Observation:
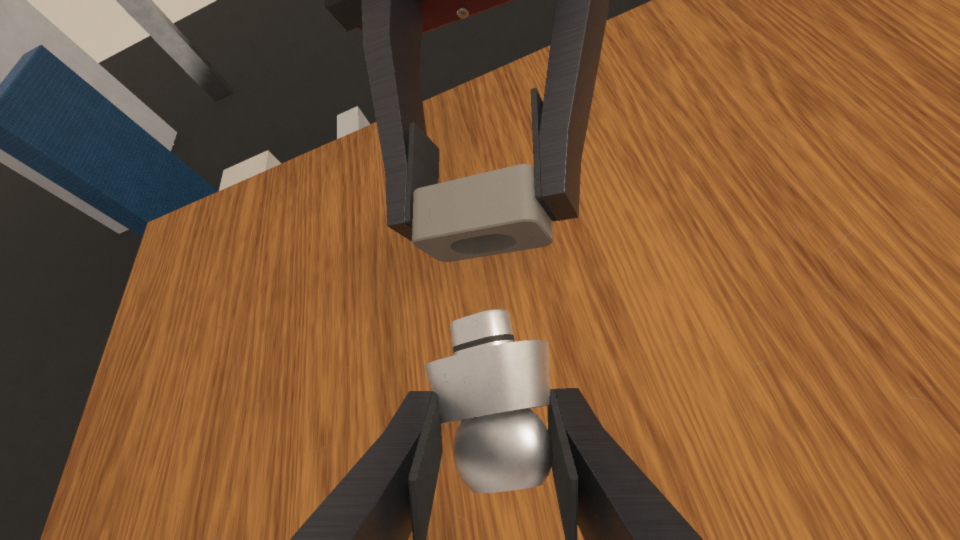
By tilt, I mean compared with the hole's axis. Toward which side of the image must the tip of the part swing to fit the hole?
Right
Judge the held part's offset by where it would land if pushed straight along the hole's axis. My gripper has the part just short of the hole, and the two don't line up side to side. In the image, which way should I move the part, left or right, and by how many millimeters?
Right, 1.5 mm
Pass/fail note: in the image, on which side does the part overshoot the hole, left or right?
Left
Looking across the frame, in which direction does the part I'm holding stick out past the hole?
To the left.
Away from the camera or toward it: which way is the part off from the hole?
toward
